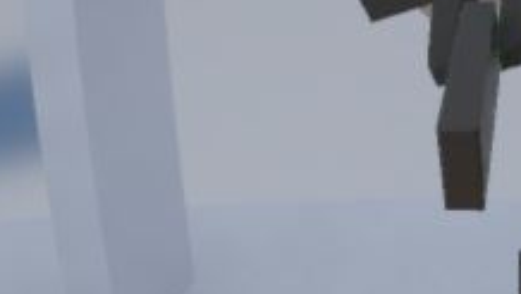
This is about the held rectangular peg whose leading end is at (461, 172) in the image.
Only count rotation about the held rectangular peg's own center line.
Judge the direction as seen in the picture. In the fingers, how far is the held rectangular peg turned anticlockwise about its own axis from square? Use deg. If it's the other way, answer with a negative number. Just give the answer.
-16

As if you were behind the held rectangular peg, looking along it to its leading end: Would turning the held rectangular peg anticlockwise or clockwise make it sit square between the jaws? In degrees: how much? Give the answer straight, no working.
16 degrees clockwise

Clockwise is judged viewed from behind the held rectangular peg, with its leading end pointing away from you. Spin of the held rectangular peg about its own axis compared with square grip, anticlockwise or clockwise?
Anticlockwise

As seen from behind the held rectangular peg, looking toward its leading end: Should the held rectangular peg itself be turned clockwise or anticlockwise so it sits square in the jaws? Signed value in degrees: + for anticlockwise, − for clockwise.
-16

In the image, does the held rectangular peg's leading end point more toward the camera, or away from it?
Toward
